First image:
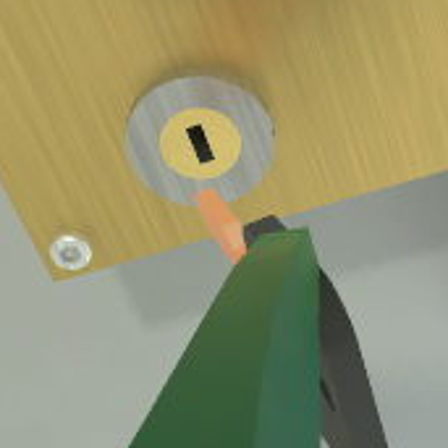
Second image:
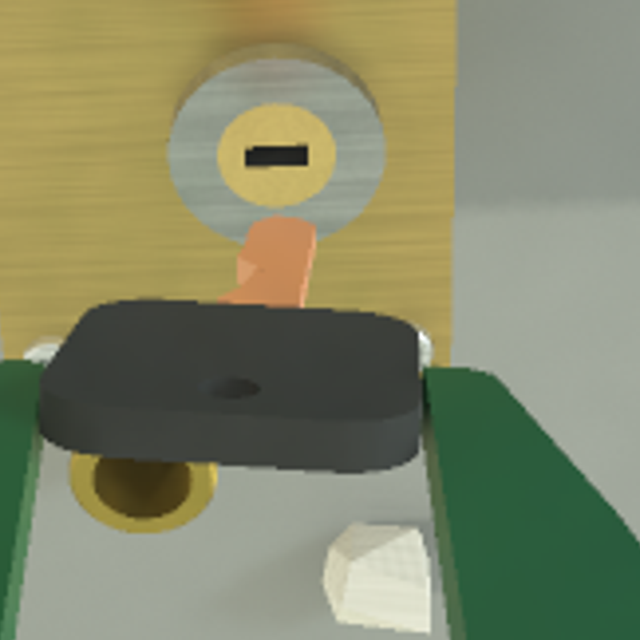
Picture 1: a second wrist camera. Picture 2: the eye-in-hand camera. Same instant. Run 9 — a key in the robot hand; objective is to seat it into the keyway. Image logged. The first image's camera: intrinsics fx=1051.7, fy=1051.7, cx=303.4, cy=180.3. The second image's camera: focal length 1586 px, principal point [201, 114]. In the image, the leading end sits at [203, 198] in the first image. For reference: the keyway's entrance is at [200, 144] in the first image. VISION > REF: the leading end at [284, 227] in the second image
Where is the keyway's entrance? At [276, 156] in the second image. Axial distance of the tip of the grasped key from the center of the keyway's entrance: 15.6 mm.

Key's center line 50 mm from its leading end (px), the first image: [333, 375]
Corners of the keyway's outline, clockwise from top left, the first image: [185, 128], [200, 123], [215, 159], [200, 164]
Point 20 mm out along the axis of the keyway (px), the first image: [195, 216]
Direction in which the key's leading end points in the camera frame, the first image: [-0.33, -0.33, 0.88]
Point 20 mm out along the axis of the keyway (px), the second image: [282, 261]
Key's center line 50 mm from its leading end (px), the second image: [231, 401]
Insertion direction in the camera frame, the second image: [0.01, -0.46, 0.89]
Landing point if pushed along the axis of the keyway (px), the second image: [279, 148]
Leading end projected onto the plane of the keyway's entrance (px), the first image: [206, 144]

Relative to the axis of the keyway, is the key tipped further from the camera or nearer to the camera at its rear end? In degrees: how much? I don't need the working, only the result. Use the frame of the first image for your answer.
Nearer, 12°

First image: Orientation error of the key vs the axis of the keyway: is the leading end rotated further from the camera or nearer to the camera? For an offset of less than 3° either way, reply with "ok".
Further

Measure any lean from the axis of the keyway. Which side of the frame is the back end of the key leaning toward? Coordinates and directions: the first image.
Right

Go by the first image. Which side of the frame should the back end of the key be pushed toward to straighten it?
Left

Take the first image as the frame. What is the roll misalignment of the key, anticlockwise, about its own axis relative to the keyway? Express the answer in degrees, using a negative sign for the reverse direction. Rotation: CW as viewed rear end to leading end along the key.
-4
